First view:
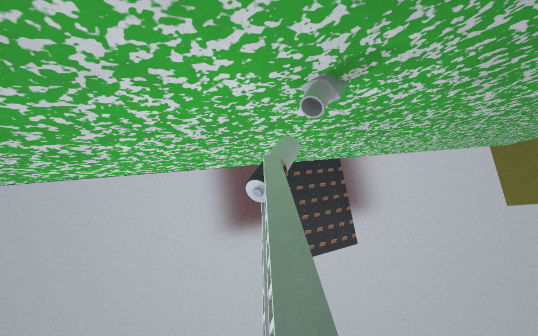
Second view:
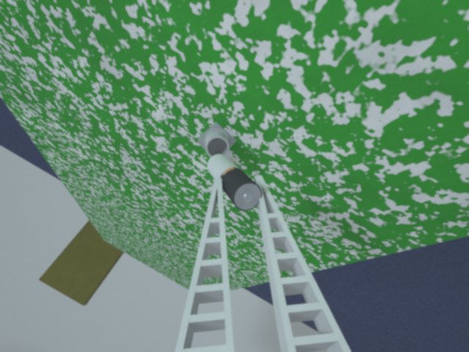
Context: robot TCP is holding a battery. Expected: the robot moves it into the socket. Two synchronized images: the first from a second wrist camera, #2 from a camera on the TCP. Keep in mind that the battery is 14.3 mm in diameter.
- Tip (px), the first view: (289, 146)
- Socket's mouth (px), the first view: (311, 107)
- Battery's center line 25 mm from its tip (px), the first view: (275, 165)
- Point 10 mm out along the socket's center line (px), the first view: (307, 114)
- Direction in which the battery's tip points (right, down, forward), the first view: [0.35, -0.49, 0.79]
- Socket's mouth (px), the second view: (217, 147)
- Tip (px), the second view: (218, 165)
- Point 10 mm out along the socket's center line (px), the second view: (217, 151)
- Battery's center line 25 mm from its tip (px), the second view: (231, 178)
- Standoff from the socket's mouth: 45.6 mm
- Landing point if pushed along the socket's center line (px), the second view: (217, 147)
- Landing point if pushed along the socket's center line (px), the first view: (311, 107)

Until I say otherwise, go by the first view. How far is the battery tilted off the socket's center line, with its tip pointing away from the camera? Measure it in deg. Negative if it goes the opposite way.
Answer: 14

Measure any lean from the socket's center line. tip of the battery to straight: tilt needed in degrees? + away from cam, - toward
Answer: -14°

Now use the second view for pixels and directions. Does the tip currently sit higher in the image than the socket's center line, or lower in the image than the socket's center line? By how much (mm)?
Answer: 0.2 mm higher
